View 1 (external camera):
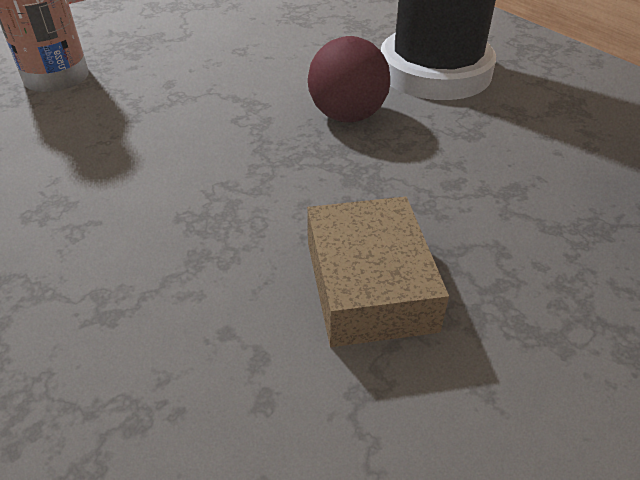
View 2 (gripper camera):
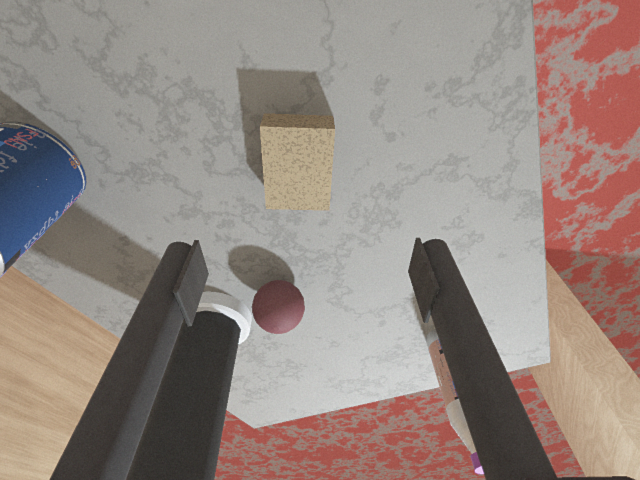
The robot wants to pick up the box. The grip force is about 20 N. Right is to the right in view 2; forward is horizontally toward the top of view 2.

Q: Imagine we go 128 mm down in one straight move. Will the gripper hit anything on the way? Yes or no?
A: No
